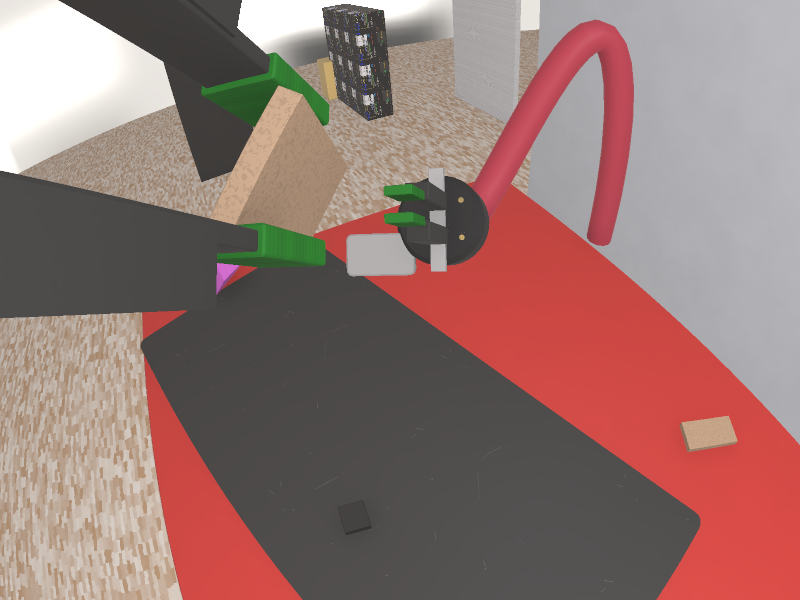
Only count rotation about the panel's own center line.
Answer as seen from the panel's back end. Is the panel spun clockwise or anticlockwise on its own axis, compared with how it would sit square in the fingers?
clockwise
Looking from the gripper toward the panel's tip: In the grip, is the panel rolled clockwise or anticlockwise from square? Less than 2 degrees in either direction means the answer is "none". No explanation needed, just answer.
clockwise
